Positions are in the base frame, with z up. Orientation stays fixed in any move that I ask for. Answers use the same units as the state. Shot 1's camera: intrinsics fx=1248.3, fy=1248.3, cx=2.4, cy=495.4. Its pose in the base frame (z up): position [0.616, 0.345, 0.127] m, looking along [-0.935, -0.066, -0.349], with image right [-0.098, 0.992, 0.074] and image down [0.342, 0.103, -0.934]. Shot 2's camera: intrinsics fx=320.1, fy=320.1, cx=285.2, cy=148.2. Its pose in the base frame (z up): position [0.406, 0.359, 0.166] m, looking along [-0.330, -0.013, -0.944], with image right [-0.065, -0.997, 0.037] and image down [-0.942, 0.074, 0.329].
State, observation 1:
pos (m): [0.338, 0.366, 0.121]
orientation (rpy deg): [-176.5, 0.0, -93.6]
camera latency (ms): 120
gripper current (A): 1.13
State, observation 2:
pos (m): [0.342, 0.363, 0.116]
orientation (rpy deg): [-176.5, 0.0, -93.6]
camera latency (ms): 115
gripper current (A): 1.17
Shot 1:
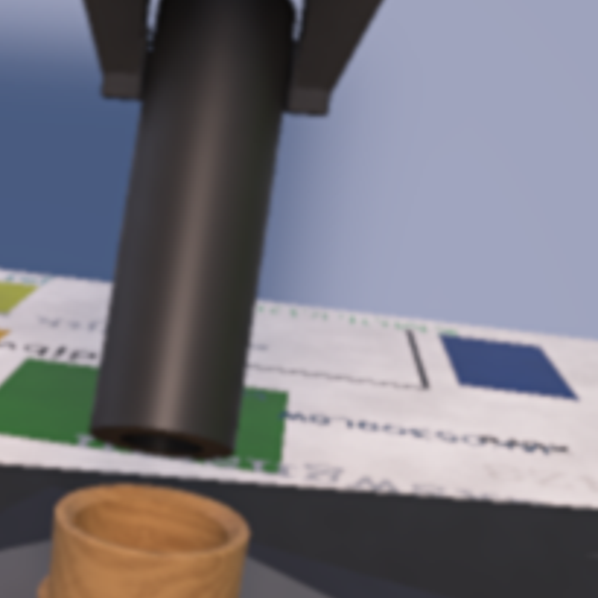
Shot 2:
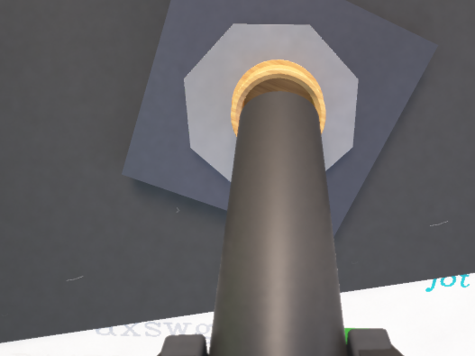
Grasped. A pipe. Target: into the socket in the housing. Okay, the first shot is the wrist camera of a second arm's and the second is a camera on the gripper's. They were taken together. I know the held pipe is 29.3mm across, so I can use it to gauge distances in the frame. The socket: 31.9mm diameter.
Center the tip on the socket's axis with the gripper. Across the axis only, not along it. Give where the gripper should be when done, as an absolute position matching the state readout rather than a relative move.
[0.340, 0.363, 0.116]

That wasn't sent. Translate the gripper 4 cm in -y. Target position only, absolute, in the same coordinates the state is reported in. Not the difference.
[0.342, 0.323, 0.116]

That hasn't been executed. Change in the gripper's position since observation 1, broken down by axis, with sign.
[0.004, -0.003, -0.005]
